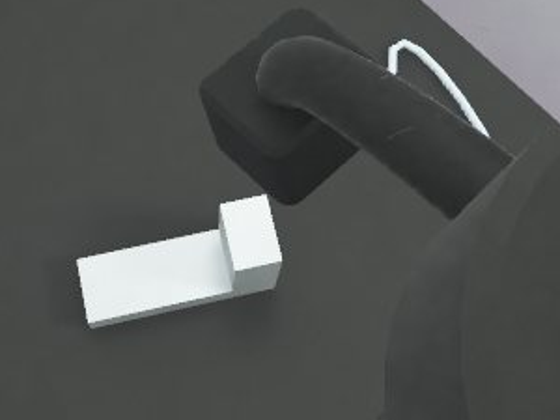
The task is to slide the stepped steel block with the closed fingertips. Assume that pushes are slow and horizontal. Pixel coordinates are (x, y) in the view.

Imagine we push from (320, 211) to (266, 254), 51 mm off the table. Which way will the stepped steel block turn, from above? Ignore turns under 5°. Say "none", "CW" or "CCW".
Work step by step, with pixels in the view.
In the view, it goes mostly left.
The center of mass is at (204, 262). Projected to the push's height, it's at (204, 247).
The push's line passes below the center of mass.
Pushing left, below the center of mass, turns it clockwise.
Answer: CW
